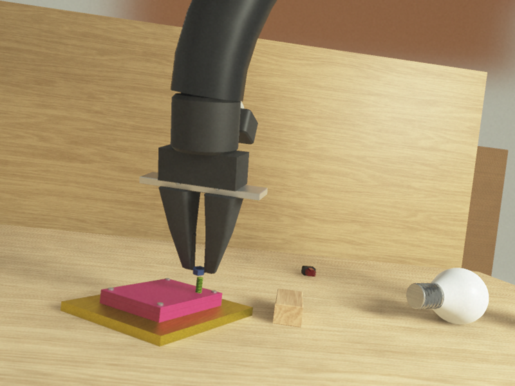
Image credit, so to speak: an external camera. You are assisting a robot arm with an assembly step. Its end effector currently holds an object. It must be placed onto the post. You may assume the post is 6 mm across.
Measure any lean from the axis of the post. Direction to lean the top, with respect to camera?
Away from the camera.

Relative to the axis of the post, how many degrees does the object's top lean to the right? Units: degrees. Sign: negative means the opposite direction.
-4

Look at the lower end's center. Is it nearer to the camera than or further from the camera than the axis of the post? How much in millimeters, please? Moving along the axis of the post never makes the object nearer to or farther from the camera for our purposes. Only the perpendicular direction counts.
Can't tell exactly from this view: probably between 11.0 mm nearer and 7.0 mm further. A closer look or another angle would help.

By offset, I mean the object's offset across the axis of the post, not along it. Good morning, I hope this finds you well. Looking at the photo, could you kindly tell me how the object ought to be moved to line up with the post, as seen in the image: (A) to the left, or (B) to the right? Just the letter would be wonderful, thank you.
B

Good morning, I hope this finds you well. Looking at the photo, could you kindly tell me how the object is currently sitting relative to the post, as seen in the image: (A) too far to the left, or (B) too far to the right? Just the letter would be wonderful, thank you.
A

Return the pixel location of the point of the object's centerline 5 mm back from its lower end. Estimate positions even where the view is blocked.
(199, 268)

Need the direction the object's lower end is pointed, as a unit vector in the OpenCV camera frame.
[-0.07, 0.96, 0.26]

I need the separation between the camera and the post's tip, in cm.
45.2 cm

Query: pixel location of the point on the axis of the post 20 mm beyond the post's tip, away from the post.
(202, 254)

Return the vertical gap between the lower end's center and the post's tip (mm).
4.1 mm

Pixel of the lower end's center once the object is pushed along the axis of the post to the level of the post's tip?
(198, 278)

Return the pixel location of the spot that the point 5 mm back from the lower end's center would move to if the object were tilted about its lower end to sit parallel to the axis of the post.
(199, 267)

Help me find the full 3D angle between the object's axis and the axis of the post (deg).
13 deg
